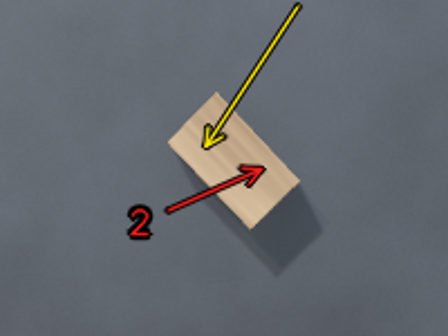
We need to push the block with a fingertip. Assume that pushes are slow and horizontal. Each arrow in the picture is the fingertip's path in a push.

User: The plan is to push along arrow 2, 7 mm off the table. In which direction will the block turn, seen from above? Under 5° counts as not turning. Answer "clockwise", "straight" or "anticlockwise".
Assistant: anticlockwise
